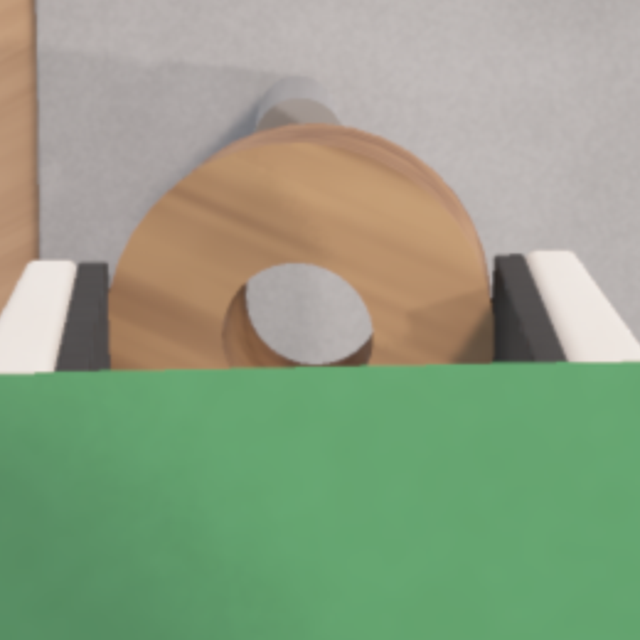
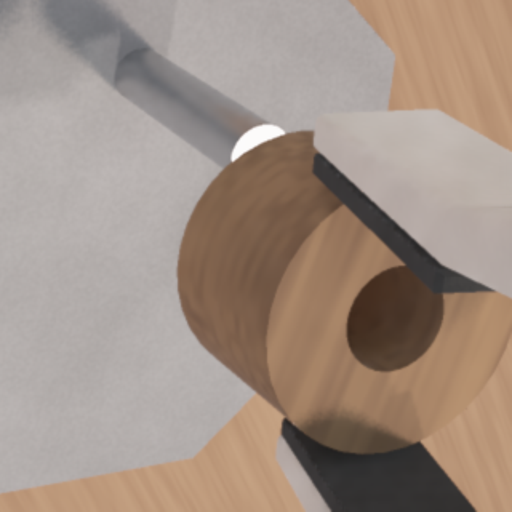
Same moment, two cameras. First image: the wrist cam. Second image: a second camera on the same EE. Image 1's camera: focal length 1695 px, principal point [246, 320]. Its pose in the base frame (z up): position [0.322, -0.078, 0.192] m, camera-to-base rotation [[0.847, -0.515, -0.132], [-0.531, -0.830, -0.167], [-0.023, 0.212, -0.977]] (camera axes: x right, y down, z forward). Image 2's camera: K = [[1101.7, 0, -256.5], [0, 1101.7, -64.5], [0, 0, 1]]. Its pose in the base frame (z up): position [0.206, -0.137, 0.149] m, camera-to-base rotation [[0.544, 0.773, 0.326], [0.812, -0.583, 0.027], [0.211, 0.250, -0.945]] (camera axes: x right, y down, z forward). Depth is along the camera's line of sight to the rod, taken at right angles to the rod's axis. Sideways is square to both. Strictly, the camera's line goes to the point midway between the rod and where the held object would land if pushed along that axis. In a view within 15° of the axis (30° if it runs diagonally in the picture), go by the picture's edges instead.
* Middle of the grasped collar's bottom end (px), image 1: [314, 297]
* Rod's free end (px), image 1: [299, 144]
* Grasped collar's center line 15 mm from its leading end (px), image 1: [297, 336]
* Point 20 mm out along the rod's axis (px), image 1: [301, 170]
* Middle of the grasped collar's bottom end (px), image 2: [291, 253]
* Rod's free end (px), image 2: [260, 155]
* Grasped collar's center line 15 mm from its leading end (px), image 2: [393, 317]
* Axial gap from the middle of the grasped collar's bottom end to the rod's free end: 20.1 mm
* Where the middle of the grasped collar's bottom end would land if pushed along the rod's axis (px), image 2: [187, 173]
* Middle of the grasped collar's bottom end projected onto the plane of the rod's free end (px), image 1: [310, 256]
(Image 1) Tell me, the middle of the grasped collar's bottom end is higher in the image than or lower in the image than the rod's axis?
Lower
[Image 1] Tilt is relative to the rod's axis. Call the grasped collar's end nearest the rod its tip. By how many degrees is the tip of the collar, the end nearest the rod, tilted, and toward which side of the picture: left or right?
5.7° to the right
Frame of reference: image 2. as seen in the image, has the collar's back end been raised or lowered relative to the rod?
it's been raised.
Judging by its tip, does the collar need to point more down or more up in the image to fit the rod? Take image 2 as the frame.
up
